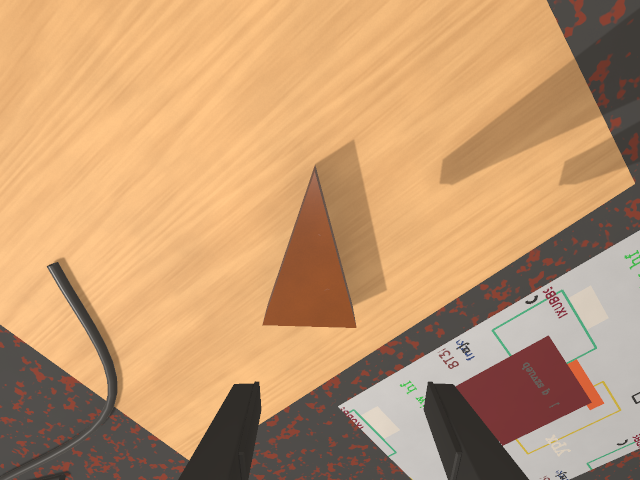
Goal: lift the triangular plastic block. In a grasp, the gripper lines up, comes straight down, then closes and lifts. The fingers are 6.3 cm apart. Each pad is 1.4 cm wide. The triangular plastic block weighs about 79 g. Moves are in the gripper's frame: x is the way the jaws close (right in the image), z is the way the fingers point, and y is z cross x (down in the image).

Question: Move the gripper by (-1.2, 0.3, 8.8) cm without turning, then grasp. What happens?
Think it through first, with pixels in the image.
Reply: Open fingertips: (263, 288) and (363, 288)
Their height above the table: 3.0 cm
Way in: clear.
Between the pads: nothing. They close 0.2 cm short of it.
Answer: The fingers miss it, and close on air.

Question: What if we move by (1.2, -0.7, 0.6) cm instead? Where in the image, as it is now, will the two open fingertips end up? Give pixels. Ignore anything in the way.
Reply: (291, 369) and (452, 369)

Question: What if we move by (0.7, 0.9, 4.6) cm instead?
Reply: (289, 338) and (410, 338)

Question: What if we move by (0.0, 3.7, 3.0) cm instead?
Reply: (274, 404) and (399, 404)

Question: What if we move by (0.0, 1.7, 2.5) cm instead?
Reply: (270, 380) and (405, 380)
